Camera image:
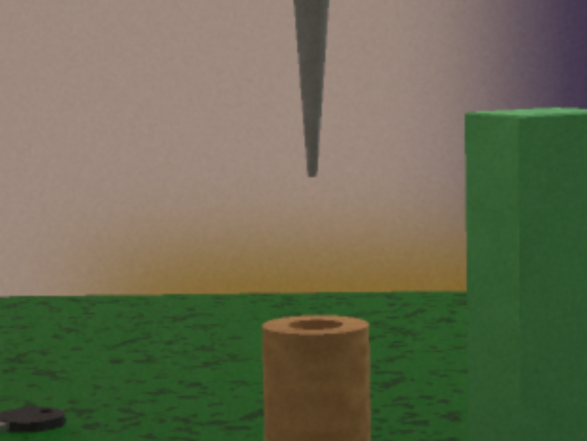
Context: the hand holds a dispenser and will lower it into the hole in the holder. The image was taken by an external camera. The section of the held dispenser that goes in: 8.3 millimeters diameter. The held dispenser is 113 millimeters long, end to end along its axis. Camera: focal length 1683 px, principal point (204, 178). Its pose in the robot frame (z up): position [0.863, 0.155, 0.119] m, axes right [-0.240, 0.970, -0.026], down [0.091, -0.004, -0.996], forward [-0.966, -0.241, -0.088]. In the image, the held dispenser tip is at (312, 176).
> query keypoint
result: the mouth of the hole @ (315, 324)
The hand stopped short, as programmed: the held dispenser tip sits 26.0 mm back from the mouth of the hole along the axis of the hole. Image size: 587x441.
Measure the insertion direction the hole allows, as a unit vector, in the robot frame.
[0.00, 0.00, -1.00]
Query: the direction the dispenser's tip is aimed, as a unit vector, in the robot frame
[-0.06, -0.03, -1.00]
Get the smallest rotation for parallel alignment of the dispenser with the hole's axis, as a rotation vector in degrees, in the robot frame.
[1, -3, 0]
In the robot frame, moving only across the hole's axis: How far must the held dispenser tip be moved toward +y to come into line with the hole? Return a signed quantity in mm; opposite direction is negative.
0
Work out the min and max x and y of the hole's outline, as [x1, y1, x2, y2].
[287, 319, 343, 329]
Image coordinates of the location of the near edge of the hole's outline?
(315, 329)
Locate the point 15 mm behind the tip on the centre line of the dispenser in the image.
(311, 89)
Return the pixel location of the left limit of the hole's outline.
(287, 325)
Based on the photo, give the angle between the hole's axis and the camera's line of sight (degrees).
80°
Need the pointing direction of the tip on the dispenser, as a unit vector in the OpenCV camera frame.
[0.01, 0.99, 0.15]
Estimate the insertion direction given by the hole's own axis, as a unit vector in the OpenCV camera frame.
[0.03, 1.00, 0.09]
